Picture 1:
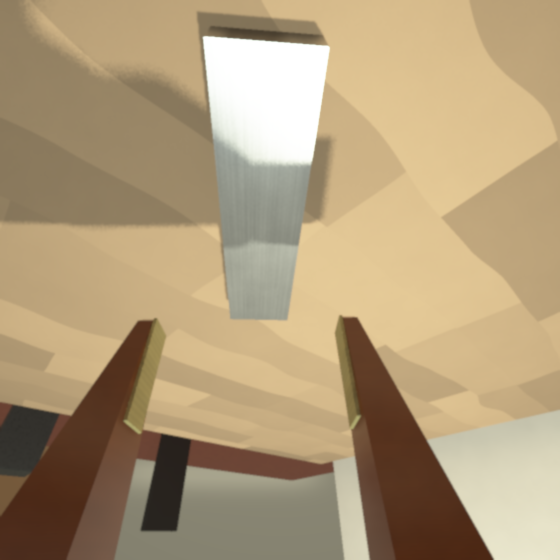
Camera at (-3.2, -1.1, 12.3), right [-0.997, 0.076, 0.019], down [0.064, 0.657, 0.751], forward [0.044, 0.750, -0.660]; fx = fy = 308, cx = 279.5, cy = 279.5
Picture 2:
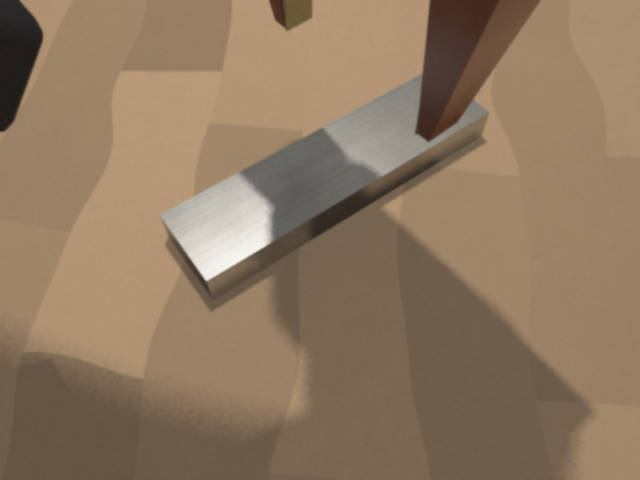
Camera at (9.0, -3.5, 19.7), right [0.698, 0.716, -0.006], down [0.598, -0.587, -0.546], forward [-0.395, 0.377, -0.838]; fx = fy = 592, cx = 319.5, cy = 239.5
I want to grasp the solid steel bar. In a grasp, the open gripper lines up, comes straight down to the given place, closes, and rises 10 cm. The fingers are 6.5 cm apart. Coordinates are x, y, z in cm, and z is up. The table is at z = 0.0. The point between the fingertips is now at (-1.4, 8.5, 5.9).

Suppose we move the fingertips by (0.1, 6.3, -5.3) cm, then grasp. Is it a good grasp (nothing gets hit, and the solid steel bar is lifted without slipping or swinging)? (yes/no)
no

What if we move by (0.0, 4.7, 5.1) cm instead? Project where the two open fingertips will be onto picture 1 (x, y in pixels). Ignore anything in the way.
(175, 508) and (347, 504)

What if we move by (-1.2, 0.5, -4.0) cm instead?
(211, 258) and (350, 256)

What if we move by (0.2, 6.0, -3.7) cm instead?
(210, 328) and (318, 327)

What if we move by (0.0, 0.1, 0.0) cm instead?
(163, 328) and (336, 325)

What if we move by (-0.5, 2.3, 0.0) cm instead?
(192, 355) and (344, 352)

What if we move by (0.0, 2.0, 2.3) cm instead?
(167, 409) and (342, 405)

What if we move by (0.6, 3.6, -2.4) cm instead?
(187, 325) and (314, 323)

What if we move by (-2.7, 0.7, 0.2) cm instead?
(237, 336) and (407, 333)
